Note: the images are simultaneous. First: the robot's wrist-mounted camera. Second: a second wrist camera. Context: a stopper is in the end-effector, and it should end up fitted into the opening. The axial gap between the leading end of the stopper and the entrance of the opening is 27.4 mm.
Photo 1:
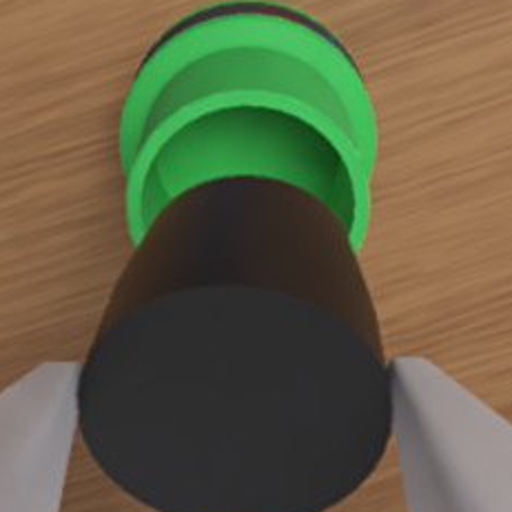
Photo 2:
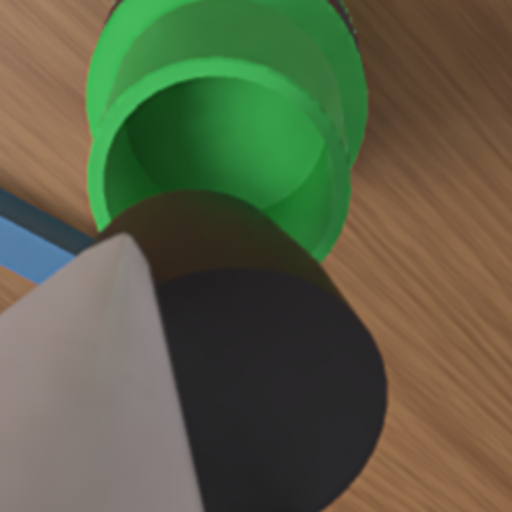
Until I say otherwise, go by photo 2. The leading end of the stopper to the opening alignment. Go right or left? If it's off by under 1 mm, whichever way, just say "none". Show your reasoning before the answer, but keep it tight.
Leading end at (190, 296), opening at (219, 192)
Gap along the axis ≈ 27.4 mm
Pushed straight in, it lands at (201, 200)
Its miss has a component of 16.6 px left
Scale that way ≈ 7.07 px/mm
Offset = 16.6 / 7.07 = 2.3 mm
=> right
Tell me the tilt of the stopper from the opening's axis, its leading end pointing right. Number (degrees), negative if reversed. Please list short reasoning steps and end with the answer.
Leading end at (190, 296)
20 mm back along its center line: (215, 383)
If it were straight, that would be at (178, 390)
The difference has a component of 35.4 px right
At about 9.38 px/mm, that's 35.4 / 9.38 = 3.8 mm
Its rear end leans asin(3.8 / 20) = 11° that way, so its leading end points left
=> -11
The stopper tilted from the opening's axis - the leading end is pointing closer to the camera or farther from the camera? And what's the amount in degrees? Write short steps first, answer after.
Leading end at (190, 296)
20 mm back along its center line: (215, 383)
If it were straight, that would be at (178, 390)
The difference has a component of 9.3 px closer to the camera
At about 7.69 px/mm, that's 9.3 / 7.69 = 1.2 mm
Its rear end leans asin(1.2 / 20) = 3° that way, so its leading end points farther from the camera
=> 3° farther
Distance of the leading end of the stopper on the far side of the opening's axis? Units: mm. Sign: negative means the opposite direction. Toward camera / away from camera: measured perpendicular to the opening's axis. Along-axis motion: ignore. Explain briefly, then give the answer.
Photo 2: leading end at (190, 296), opening at (219, 192)
Photo 1: leading end at (248, 265), opening at (248, 207)
Let g be the gap along the axis, d the offset away from photo 2's camera, and s the offset to the right in photo 2
s ≈ -2.4 mm
In photo 2 it looks 12.7 mm out along the axis: 0.41 g + 0.91 d + 0.02 s = 12.7
In photo 1 it looks 7.5 mm out along the axis: 0.37 g - 0.51 d + 0.78 s = 7.5
Solving: g = 27.5 mm, d = 1.6 mm
=> 1.6
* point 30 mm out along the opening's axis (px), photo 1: (247, 294)
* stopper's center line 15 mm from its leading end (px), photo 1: (241, 340)
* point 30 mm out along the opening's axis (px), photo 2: (209, 298)
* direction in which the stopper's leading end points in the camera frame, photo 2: [-0.20, -0.57, 0.79]
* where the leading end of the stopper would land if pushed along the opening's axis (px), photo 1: (248, 190)
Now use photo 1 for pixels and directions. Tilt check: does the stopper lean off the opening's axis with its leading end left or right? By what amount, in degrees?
3° right
